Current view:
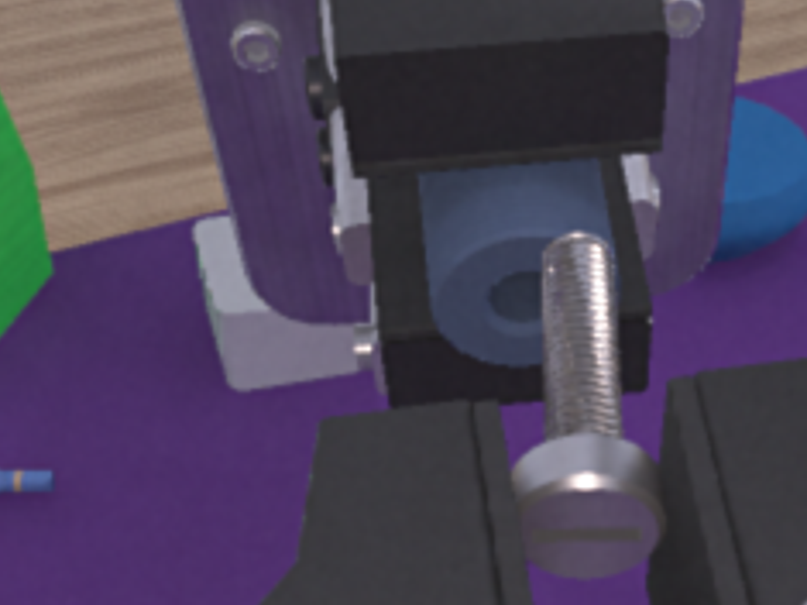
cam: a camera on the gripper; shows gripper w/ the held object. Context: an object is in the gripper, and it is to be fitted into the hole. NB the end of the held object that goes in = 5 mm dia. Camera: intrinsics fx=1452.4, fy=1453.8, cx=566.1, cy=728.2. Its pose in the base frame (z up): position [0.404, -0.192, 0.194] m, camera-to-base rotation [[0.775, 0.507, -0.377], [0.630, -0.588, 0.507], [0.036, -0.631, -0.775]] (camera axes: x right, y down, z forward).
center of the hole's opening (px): [526, 304]
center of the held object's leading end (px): [577, 260]
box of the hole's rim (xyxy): [491, 278, 562, 329]
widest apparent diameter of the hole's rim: 72 px
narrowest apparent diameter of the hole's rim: 51 px
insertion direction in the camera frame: [-0.12, -0.89, 0.45]
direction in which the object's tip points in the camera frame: [-0.02, -0.85, 0.52]
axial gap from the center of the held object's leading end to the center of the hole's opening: 5.1 mm
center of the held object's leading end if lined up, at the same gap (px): [534, 356]
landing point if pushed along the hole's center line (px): [568, 206]
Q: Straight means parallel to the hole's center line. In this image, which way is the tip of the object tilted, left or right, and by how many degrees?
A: Right, 5 degrees
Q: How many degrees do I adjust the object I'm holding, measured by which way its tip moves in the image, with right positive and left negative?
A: -5°
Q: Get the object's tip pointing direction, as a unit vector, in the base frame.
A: [-0.64, 0.75, 0.13]
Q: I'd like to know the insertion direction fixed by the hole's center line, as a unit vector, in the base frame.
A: [-0.71, 0.67, 0.21]
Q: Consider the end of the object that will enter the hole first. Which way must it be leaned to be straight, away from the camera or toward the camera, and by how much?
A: Toward the camera, 5°
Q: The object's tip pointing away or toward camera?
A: away
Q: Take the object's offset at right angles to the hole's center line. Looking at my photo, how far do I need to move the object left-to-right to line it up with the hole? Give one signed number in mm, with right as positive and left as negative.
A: -4.1 mm
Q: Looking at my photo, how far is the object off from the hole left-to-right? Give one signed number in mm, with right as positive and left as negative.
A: +4.1 mm
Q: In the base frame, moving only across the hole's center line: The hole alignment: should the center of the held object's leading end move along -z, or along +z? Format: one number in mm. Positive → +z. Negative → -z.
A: -9.2
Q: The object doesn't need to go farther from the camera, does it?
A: Yes, it does.
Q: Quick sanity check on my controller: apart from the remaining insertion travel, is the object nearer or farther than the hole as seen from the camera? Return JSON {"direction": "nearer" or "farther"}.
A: {"direction": "nearer"}
